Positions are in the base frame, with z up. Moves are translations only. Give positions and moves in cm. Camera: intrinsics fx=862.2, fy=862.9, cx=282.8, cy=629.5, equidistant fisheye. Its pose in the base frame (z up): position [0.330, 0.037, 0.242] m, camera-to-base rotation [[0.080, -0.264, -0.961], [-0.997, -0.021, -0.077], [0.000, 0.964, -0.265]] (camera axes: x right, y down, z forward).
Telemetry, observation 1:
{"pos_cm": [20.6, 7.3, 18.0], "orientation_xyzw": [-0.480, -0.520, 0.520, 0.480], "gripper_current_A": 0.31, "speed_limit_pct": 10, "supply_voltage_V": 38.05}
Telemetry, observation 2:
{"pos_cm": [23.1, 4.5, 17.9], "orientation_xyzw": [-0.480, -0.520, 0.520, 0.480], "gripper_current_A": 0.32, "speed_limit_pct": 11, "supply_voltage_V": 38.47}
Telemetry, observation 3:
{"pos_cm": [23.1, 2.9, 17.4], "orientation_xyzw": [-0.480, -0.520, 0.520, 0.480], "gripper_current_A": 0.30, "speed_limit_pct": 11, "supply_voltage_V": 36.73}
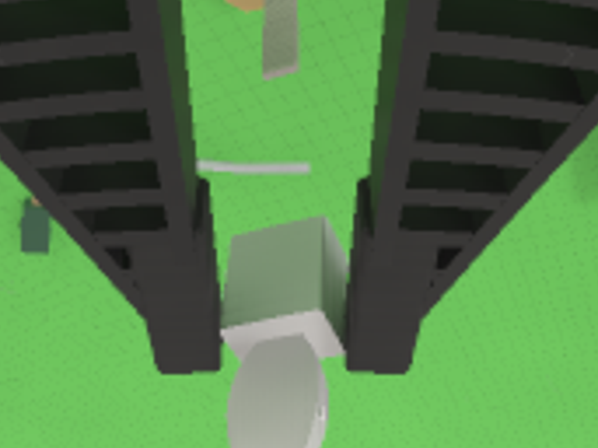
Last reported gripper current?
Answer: 0.30 A

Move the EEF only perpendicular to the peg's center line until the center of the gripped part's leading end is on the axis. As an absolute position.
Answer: [24.3, 3.1, 17.4]
